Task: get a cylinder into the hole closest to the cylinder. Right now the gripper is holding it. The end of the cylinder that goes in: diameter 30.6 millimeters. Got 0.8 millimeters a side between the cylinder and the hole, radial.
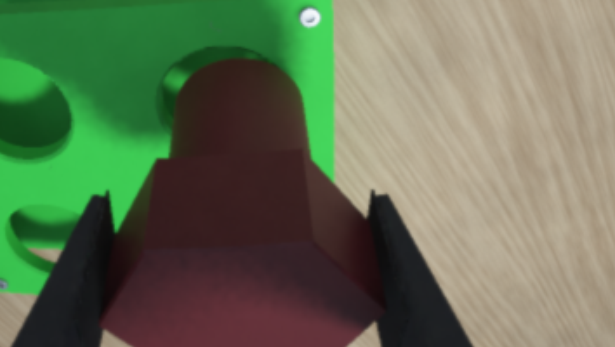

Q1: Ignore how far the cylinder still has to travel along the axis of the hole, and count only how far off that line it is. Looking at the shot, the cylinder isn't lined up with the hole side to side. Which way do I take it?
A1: Left
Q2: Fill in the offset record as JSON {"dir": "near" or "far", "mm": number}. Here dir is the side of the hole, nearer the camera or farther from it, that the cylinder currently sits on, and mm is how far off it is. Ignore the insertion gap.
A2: {"dir": "near", "mm": 2}
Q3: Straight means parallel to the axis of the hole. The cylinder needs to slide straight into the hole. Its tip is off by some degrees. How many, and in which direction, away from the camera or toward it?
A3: 4 degrees, toward the camera.
